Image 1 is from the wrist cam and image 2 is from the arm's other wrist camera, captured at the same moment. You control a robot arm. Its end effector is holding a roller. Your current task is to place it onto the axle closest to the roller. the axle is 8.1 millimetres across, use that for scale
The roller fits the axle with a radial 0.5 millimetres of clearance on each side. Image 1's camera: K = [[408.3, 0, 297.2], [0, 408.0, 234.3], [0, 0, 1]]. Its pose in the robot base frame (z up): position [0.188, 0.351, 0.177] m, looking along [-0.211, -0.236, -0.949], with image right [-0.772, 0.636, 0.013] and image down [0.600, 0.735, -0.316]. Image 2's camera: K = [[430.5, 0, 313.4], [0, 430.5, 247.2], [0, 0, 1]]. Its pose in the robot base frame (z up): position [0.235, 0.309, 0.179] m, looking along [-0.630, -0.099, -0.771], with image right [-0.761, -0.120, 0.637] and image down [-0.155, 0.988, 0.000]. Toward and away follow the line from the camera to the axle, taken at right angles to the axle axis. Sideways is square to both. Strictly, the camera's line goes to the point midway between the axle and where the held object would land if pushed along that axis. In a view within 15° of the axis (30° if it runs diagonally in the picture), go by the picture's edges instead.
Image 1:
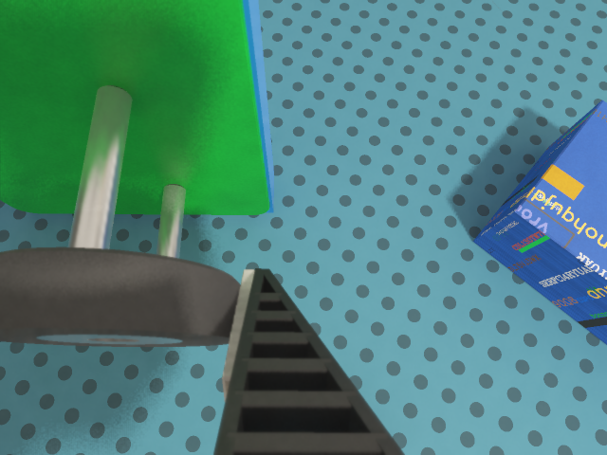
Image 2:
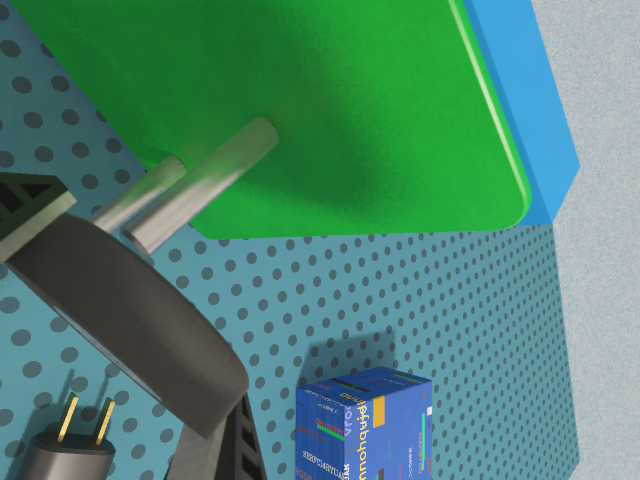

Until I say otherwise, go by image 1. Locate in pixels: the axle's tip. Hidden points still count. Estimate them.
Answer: [86, 261]
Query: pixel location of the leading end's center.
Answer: [122, 279]
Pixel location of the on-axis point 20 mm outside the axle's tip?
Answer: [70, 356]
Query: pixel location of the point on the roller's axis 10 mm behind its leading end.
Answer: [115, 330]
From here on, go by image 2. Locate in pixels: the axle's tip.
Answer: [130, 246]
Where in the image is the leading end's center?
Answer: [157, 307]
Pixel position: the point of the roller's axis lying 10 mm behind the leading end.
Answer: [116, 347]
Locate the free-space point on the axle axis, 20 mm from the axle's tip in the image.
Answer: [42, 320]
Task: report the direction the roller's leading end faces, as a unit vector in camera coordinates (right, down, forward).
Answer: [0.58, -0.67, 0.48]
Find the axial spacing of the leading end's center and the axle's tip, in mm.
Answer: 5.5 mm
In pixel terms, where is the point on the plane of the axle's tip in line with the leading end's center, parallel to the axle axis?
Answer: [177, 287]
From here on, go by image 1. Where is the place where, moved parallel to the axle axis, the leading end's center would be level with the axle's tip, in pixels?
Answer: [125, 253]
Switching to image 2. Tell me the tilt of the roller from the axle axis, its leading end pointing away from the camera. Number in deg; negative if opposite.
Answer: 0
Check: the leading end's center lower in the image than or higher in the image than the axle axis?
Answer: lower
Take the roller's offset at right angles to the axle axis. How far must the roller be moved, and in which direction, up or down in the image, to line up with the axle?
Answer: 12.1 mm up
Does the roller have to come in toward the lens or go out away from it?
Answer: out
